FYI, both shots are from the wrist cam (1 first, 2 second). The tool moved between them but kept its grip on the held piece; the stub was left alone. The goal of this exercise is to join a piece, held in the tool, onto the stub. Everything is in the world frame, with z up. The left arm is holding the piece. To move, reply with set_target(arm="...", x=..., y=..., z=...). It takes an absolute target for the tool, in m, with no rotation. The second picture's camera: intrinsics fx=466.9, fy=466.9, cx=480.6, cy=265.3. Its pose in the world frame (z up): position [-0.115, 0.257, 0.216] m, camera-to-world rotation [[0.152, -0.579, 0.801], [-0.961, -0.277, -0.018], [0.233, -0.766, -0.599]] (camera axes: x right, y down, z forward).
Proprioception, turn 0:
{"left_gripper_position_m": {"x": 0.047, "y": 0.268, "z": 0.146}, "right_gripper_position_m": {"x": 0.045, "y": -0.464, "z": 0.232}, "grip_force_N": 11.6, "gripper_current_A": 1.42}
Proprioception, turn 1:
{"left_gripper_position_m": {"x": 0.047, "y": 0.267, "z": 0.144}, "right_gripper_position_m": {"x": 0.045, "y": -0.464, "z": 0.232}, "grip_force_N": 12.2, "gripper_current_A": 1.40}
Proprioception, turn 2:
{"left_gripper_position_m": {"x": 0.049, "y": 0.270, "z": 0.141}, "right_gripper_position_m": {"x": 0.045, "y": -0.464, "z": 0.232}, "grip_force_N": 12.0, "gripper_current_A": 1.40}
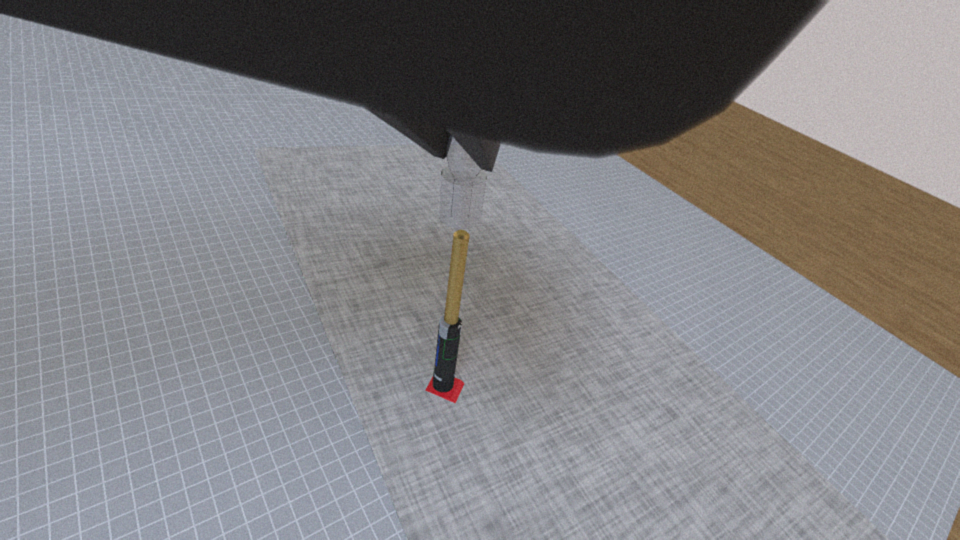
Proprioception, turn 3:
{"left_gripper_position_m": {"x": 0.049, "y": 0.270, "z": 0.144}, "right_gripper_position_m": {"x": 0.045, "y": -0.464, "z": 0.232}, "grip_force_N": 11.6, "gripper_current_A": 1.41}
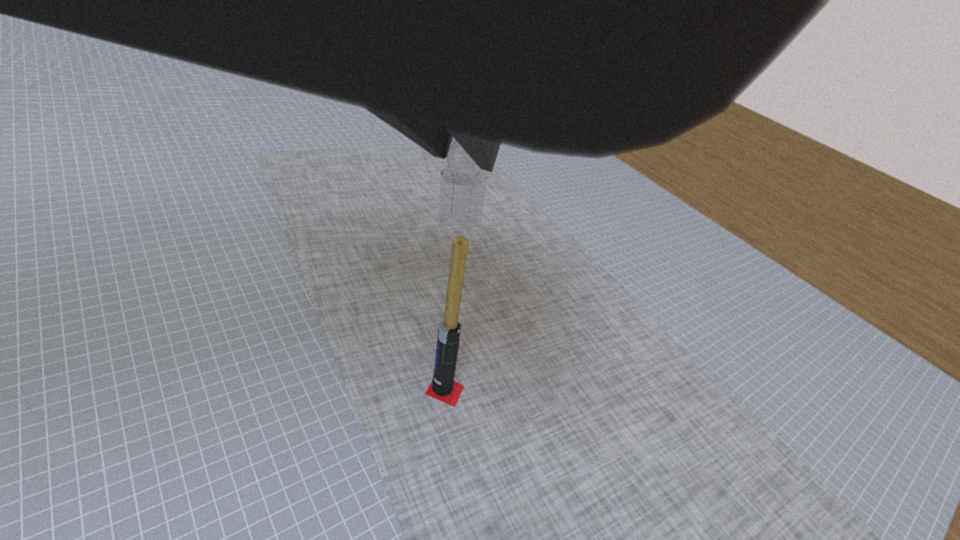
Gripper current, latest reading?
1.41 A
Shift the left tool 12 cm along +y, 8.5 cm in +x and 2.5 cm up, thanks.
set_target(arm="left", x=0.134, y=0.390, z=0.169)
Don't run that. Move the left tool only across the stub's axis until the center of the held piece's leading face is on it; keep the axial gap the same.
set_target(arm="left", x=0.055, y=0.269, z=0.144)
